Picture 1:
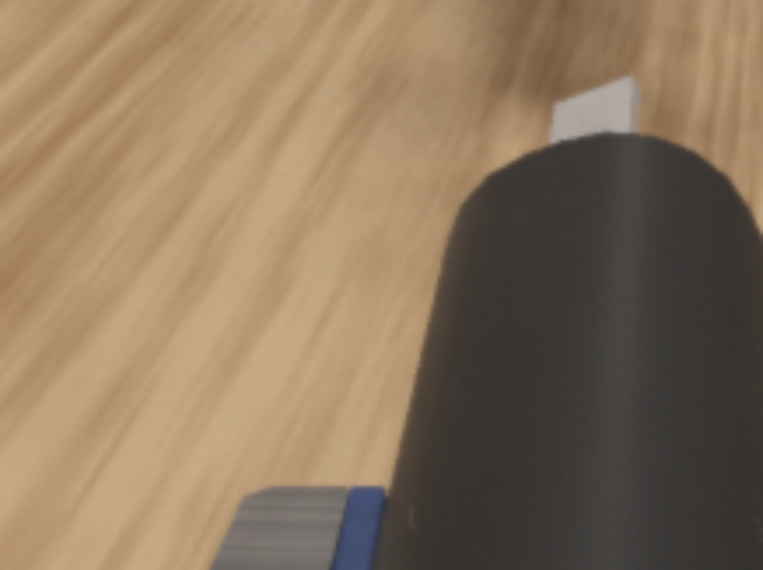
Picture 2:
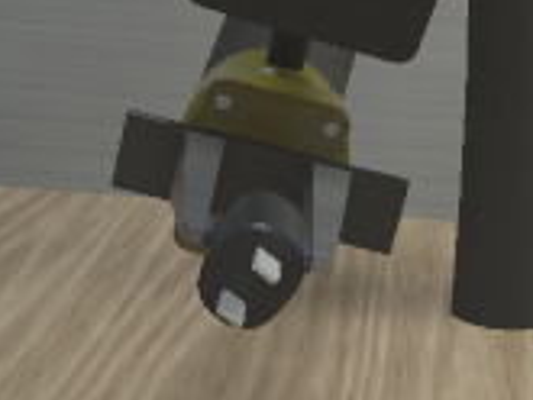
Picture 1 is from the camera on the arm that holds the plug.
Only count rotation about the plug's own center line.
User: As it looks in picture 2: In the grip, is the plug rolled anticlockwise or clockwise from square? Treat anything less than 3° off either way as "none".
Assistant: Clockwise
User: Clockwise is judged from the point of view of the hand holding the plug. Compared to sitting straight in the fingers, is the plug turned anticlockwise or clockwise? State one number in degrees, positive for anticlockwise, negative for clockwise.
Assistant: 25
